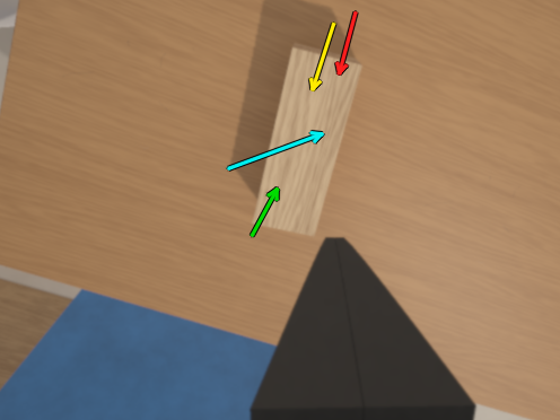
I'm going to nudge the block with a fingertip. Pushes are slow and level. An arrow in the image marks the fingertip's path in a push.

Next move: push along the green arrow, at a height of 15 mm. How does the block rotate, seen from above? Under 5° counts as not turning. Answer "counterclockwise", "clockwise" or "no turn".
no turn

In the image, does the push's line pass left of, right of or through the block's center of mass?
Through it

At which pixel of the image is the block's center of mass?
(304, 140)

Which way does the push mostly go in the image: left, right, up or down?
up

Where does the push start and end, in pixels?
From (252, 235) to (277, 189)
